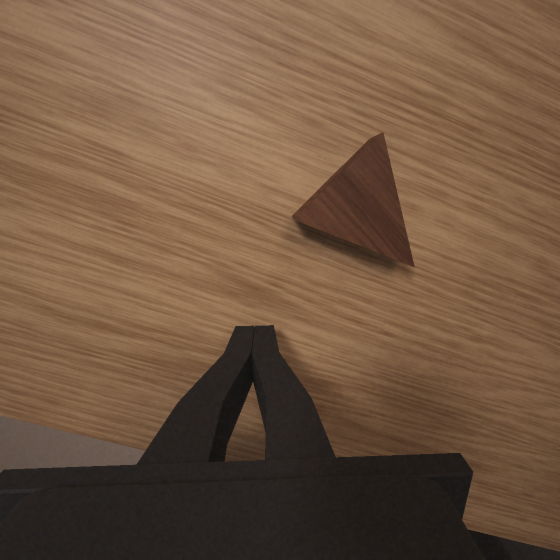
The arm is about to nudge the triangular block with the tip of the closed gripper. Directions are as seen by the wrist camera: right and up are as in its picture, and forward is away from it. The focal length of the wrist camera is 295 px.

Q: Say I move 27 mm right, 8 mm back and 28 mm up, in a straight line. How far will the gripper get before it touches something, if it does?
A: All the way

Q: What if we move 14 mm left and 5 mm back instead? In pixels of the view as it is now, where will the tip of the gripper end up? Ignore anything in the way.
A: [225, 341]

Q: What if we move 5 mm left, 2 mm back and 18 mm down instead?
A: [244, 374]

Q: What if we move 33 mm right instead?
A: [319, 339]

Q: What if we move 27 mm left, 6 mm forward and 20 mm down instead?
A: [205, 373]
